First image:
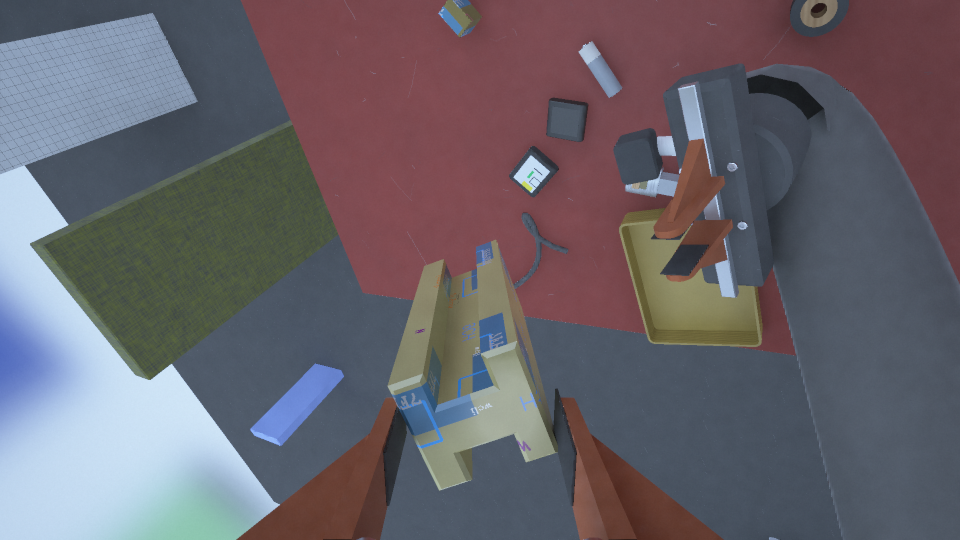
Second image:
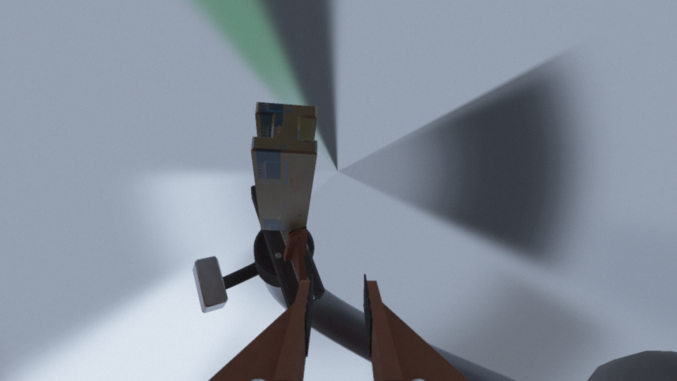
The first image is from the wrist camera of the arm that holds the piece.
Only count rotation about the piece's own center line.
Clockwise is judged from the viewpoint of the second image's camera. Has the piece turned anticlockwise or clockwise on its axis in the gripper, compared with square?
clockwise

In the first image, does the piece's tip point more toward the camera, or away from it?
away
